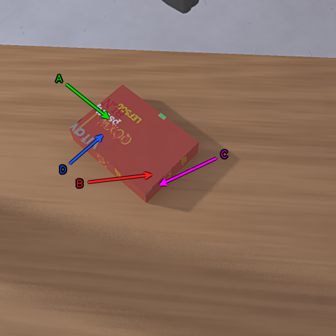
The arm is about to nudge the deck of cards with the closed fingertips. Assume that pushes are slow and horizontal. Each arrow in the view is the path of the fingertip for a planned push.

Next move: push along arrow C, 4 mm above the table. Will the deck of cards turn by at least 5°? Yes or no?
Yes
